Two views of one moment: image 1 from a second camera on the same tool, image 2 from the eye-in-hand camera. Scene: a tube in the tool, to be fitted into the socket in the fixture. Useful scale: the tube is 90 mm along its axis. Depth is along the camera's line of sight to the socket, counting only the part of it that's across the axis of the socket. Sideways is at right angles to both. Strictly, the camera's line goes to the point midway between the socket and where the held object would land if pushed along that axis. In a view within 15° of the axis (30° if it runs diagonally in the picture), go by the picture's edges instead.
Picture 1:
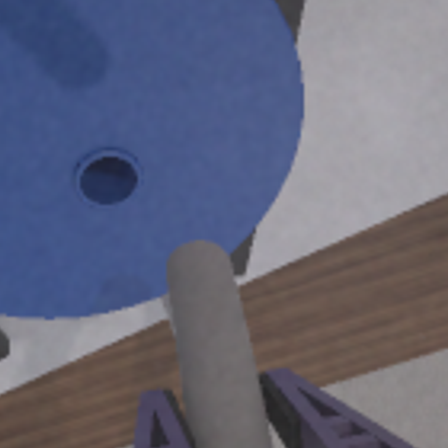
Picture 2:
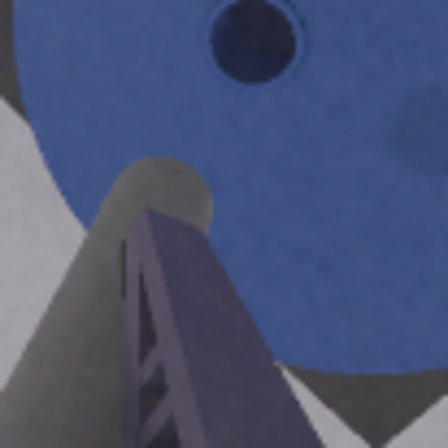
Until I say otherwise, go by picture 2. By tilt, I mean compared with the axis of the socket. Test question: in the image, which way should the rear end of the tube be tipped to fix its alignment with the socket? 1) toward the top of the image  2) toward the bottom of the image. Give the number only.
2

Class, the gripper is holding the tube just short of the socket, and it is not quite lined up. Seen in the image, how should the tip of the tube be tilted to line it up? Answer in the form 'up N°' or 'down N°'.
up 2°
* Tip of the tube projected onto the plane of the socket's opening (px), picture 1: (161, 161)

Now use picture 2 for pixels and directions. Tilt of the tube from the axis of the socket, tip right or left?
Left

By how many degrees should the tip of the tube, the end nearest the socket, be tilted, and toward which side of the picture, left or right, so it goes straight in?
8° to the right

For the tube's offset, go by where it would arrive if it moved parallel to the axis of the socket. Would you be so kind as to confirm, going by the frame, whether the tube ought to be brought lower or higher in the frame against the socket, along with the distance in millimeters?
Higher, 13 mm
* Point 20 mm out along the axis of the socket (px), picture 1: (121, 229)
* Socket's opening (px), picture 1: (108, 181)
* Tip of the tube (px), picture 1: (198, 269)
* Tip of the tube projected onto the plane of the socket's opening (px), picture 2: (228, 120)
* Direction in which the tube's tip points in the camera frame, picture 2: [0.20, -0.12, 0.97]
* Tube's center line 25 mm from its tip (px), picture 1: (212, 342)
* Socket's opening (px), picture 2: (252, 42)
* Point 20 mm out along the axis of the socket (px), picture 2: (225, 72)
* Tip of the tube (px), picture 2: (160, 205)
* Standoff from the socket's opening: 42 mm
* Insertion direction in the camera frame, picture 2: [0.34, -0.14, 0.93]

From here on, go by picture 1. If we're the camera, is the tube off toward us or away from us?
toward us

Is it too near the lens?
Yes
